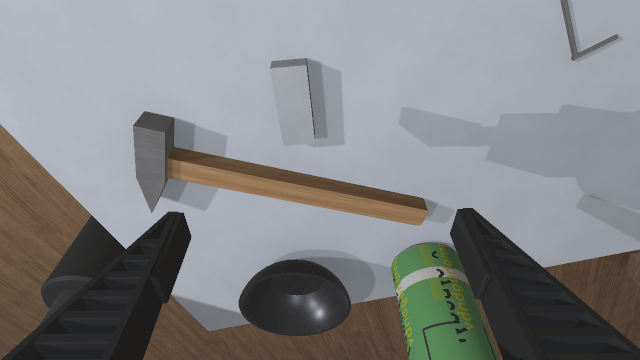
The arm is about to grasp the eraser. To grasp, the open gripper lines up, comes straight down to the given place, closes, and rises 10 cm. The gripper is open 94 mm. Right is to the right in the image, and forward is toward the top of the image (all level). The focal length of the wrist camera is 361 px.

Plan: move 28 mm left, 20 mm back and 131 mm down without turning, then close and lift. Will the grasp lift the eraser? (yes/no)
yes

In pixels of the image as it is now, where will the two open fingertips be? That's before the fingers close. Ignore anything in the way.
[207, 106] and [346, 104]

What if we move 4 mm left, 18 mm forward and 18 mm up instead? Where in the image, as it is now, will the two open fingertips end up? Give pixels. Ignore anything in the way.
[143, 224] and [474, 221]

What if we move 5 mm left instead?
[174, 224] and [439, 221]

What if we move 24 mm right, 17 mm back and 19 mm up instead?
[252, 298] and [526, 295]

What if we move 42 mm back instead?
[210, 294] and [430, 291]

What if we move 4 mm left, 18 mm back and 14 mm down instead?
[197, 231] and [423, 228]
